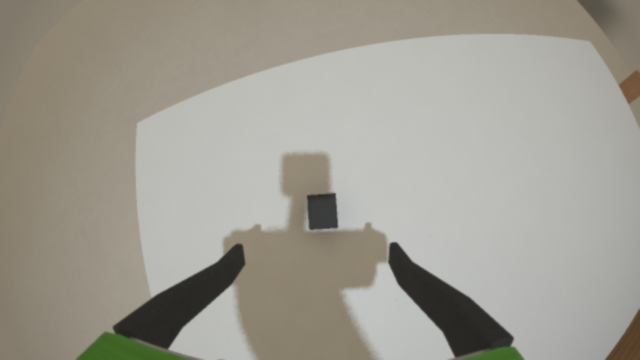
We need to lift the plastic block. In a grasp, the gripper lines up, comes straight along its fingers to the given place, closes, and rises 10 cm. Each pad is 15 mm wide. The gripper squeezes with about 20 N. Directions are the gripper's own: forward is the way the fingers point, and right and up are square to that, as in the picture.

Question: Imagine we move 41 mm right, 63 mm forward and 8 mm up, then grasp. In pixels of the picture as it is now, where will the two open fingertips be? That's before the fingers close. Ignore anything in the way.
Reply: (316, 213) and (419, 209)

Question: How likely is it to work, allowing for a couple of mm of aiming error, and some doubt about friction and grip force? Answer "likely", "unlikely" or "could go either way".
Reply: unlikely
